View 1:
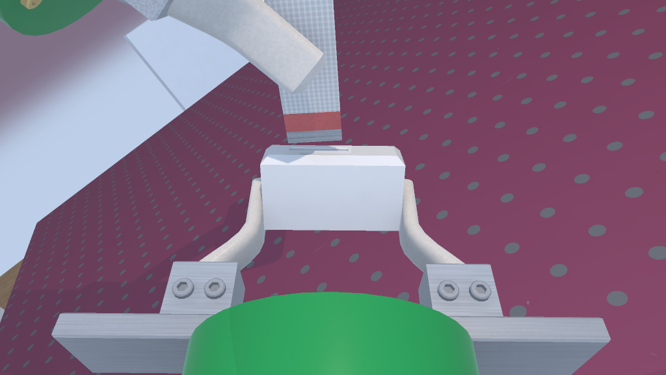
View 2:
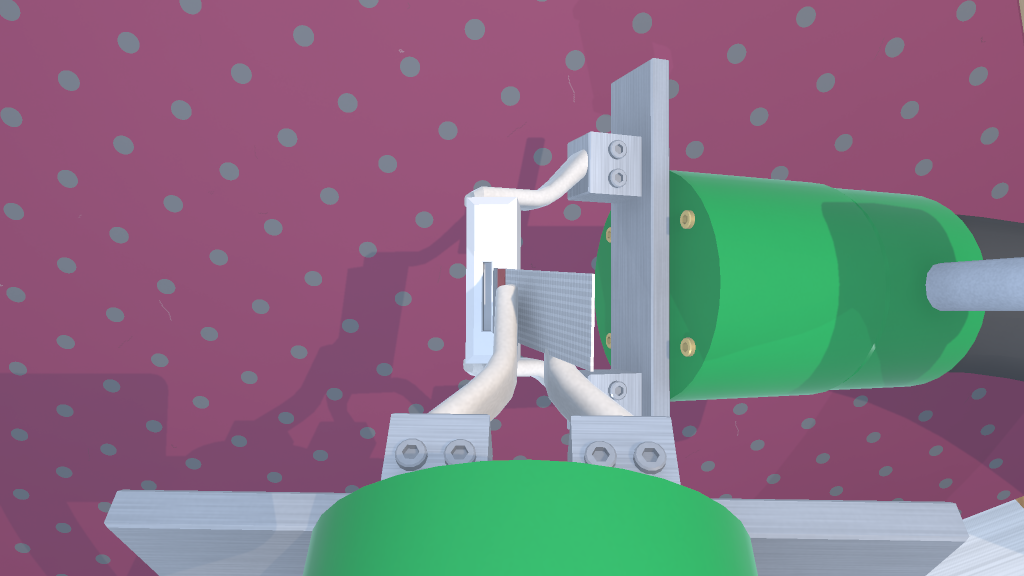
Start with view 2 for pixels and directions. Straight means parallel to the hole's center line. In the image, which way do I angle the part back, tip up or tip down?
Tip down

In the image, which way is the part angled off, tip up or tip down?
Tip up

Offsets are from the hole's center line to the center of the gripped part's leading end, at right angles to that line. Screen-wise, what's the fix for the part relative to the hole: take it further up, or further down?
Take it further up on the screen.

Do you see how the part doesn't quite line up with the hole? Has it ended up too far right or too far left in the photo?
It's ended up too far right.

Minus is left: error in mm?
2 mm

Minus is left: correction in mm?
-2 mm

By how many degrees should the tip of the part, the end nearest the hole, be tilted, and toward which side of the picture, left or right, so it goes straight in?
20° to the right
